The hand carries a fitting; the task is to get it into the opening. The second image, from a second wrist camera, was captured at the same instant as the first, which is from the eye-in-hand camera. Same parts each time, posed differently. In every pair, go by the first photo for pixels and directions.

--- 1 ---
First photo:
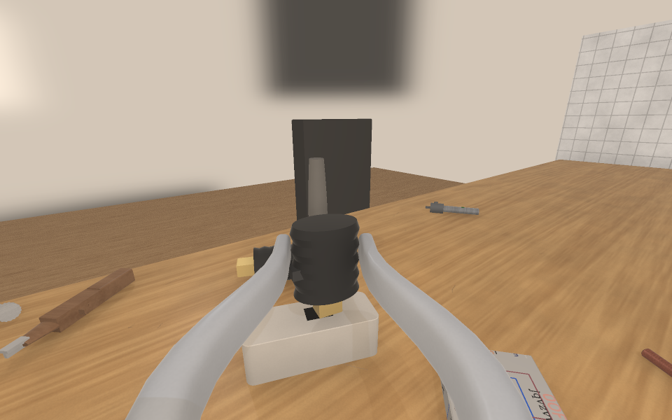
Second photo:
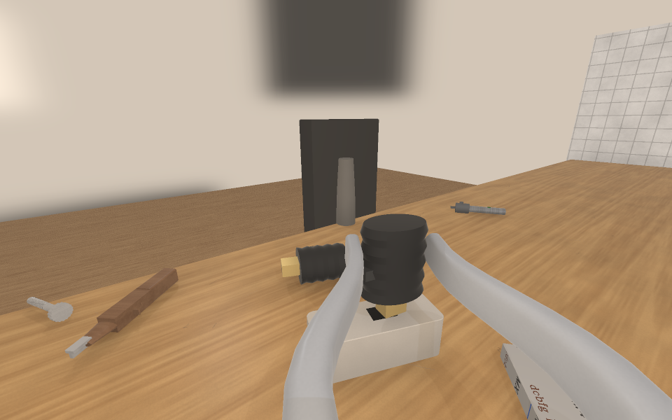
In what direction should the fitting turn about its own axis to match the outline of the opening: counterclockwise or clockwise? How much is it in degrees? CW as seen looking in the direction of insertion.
Clockwise, 8.7°
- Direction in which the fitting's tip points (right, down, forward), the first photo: [0.02, 0.96, 0.29]
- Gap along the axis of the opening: 0 mm

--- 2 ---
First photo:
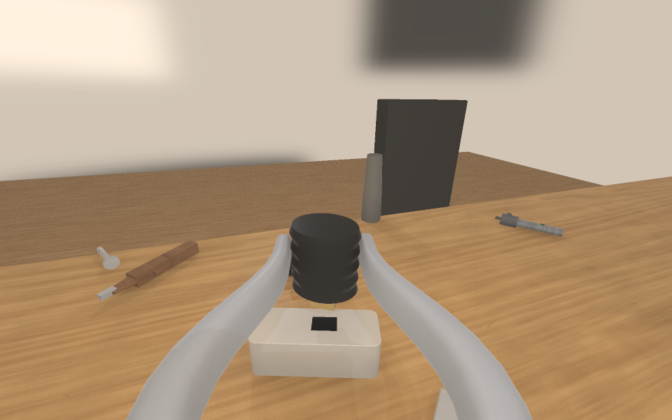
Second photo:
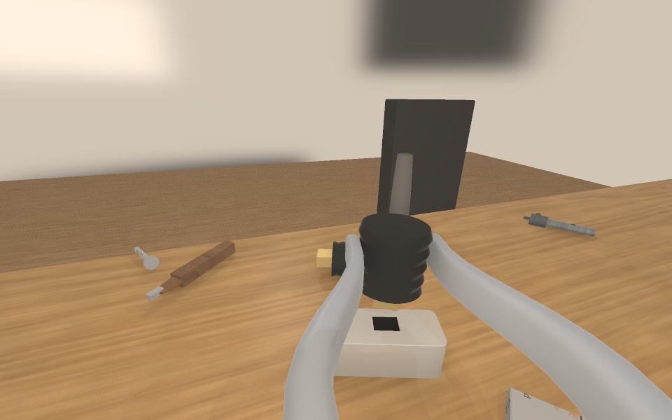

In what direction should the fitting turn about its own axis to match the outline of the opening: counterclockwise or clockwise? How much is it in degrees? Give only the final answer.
Counterclockwise, 10.5°
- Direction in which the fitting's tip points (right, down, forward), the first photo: [-0.02, 0.89, 0.45]
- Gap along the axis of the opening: 10 mm

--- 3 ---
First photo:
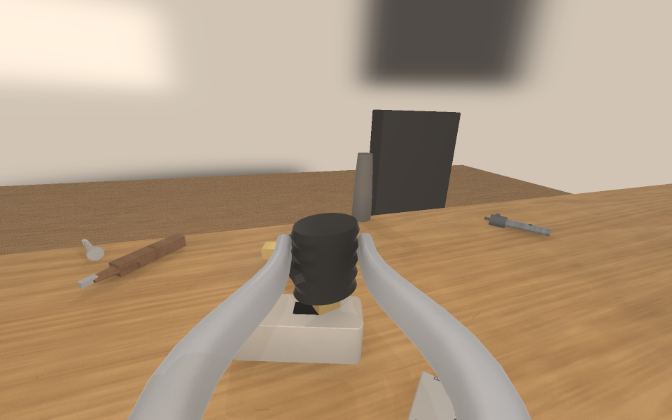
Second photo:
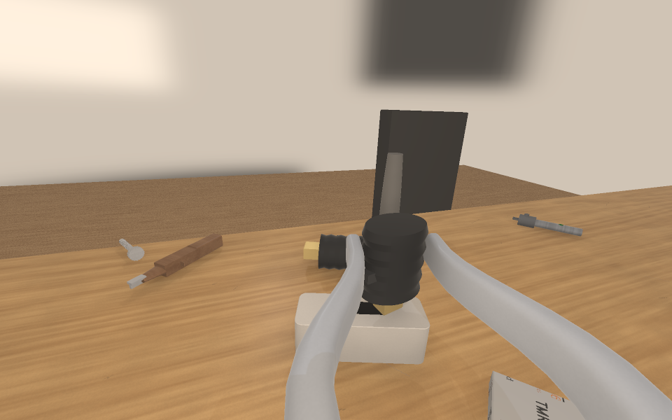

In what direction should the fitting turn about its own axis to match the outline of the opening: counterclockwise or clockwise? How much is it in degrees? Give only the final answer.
Clockwise, 31.2°
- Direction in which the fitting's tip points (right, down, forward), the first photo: [-0.01, 0.93, 0.38]
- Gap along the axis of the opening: 0 mm

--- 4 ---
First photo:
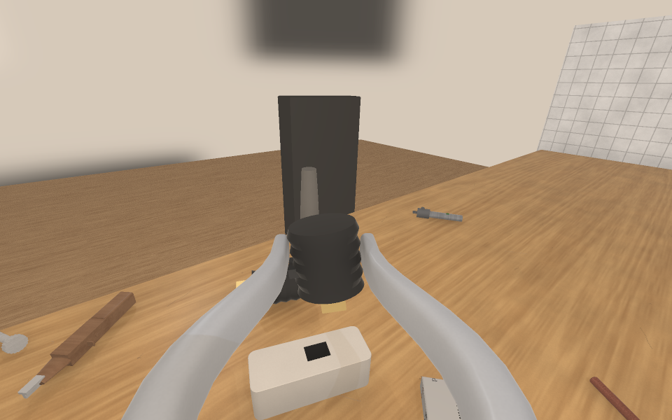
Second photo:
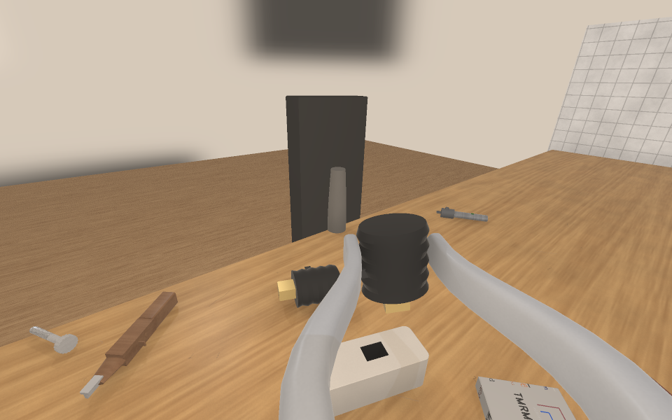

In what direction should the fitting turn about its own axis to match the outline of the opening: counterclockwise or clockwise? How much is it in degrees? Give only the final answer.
Counterclockwise, 14.5°
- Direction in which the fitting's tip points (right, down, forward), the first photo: [0.11, 0.92, 0.37]
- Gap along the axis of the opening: 35 mm

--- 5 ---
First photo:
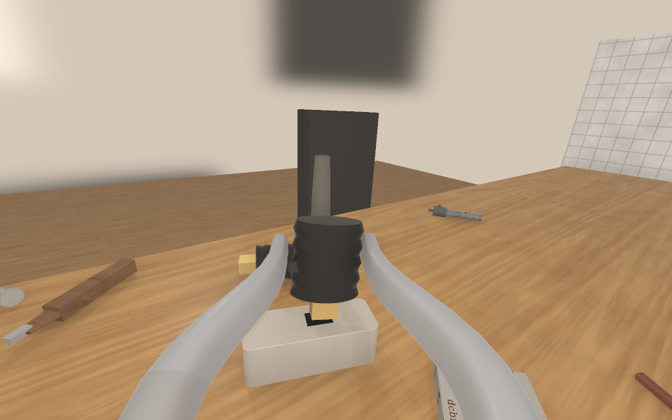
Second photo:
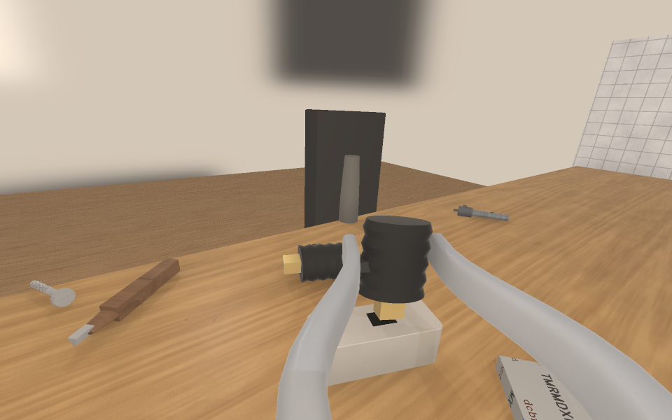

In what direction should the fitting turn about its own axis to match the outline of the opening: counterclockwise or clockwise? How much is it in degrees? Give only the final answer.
Counterclockwise, 3.4°
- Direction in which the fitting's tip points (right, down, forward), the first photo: [-0.08, 0.99, 0.14]
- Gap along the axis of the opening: 6 mm

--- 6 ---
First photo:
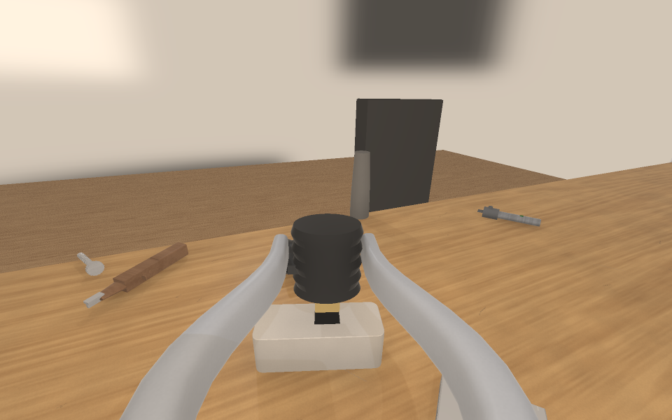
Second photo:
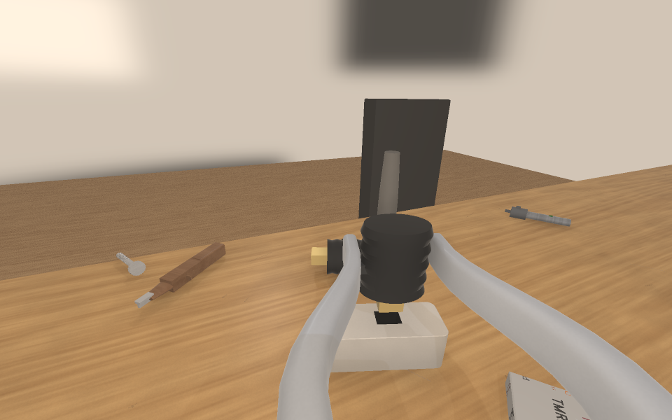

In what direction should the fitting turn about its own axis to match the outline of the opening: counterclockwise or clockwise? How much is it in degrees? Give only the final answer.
0.0°
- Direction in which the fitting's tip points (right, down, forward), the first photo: [-0.01, 0.93, 0.38]
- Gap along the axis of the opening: 8 mm
